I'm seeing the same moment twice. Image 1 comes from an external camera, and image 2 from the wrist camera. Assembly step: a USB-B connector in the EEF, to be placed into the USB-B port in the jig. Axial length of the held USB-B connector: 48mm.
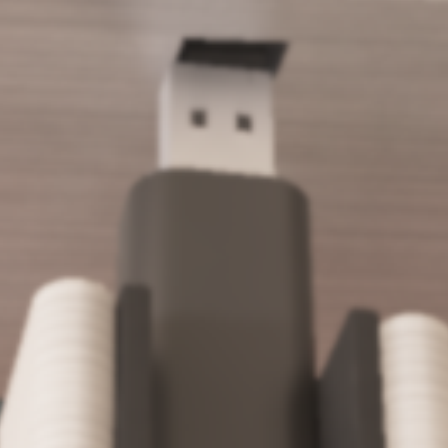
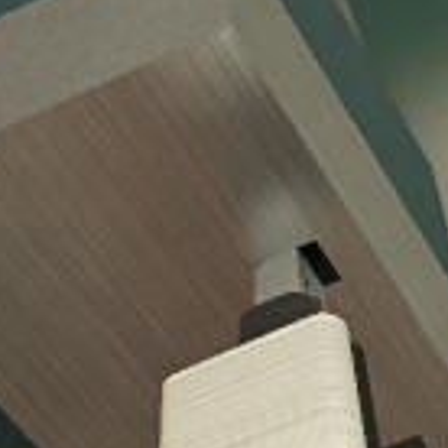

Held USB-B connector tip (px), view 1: (210, 94)
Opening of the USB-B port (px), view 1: (225, 69)
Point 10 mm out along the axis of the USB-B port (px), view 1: (237, 172)
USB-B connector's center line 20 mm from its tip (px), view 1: (213, 295)
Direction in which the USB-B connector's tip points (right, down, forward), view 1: [0.11, -0.83, 0.54]
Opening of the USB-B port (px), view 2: (303, 269)
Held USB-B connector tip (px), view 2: (286, 276)
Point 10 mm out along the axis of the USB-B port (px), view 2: (309, 324)
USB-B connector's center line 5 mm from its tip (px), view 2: (288, 299)
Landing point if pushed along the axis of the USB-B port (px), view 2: (285, 272)
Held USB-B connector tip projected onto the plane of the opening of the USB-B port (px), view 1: (209, 87)

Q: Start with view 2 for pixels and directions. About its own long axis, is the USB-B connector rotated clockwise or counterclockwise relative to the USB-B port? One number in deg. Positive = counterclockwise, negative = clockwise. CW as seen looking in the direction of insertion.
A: 1.3

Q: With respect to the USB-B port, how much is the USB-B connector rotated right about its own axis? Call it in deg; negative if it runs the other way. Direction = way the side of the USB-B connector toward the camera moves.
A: -1.3

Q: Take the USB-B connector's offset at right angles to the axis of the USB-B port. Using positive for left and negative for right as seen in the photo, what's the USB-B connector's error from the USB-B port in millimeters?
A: +2.5 mm

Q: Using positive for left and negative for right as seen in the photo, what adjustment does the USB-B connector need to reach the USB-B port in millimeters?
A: -2.5 mm

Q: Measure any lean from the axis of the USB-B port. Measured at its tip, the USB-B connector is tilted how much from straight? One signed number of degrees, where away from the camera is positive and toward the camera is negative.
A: +6.0°

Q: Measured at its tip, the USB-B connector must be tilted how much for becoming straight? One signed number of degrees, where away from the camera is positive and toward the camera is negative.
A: -6.0°
